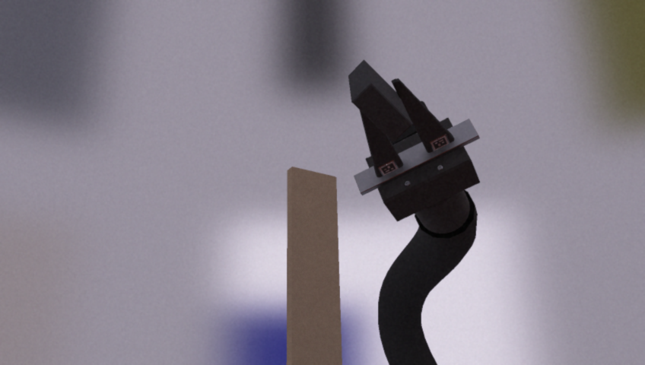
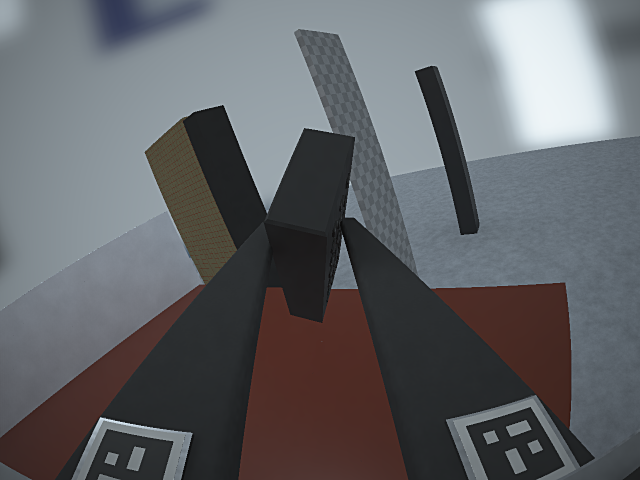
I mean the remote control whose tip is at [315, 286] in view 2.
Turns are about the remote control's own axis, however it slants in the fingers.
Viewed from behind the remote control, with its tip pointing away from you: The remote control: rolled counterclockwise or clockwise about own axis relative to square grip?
clockwise

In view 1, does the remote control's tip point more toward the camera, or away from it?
toward

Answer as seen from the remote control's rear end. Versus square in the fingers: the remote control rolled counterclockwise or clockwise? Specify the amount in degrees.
17.7° clockwise

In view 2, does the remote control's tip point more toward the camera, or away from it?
away

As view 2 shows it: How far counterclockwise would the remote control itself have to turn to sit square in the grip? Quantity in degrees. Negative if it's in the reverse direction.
17.7
